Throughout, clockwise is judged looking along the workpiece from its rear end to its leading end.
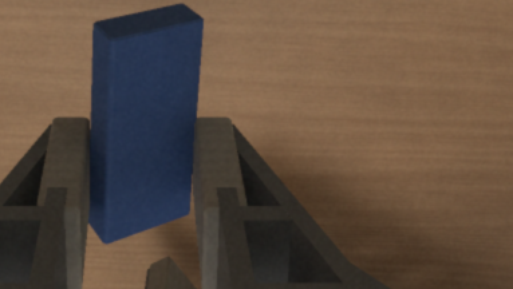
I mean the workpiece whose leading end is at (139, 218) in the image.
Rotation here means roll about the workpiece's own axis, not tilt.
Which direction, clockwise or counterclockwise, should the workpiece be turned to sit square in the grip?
clockwise
